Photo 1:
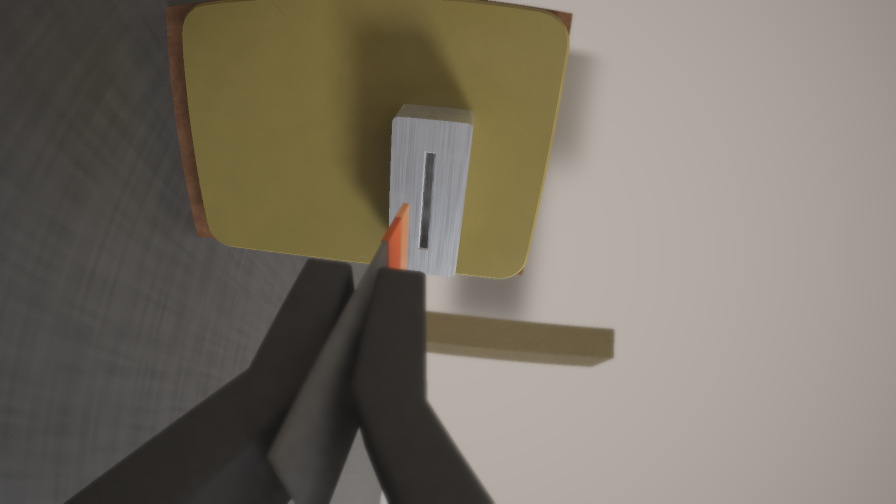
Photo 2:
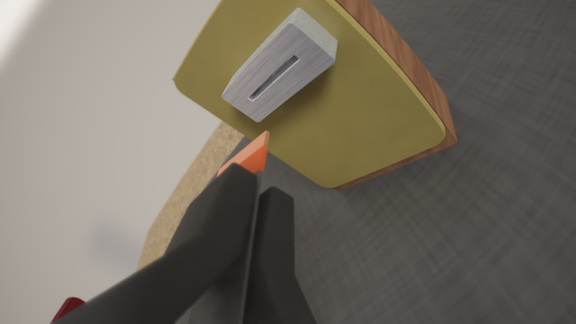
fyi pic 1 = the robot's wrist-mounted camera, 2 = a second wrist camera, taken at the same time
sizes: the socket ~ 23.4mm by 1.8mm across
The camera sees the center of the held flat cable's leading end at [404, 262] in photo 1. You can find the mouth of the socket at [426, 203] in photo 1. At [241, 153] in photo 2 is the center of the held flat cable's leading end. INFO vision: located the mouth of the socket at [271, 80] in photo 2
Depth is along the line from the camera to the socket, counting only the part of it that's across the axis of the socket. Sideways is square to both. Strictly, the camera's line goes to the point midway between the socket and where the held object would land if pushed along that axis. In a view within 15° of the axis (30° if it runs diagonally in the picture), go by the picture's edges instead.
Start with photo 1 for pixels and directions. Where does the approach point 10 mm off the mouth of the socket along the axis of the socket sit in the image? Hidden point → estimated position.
[420, 226]

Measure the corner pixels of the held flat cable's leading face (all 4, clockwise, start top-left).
[403, 202], [409, 203], [405, 312], [400, 311]

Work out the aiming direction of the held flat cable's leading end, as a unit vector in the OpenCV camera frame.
[0.21, -0.57, 0.79]

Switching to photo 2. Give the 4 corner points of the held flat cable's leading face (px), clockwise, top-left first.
[218, 169], [266, 130], [269, 132], [221, 170]

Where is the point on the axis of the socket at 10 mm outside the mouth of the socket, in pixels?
[261, 101]

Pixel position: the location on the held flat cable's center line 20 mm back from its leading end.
[225, 231]

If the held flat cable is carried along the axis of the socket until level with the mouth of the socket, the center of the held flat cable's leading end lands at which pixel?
[269, 86]

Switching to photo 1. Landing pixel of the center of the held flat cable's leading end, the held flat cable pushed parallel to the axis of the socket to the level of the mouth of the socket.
[422, 193]

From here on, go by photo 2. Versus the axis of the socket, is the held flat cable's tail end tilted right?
yes

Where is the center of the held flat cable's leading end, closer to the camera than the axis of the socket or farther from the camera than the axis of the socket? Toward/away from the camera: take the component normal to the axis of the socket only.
farther
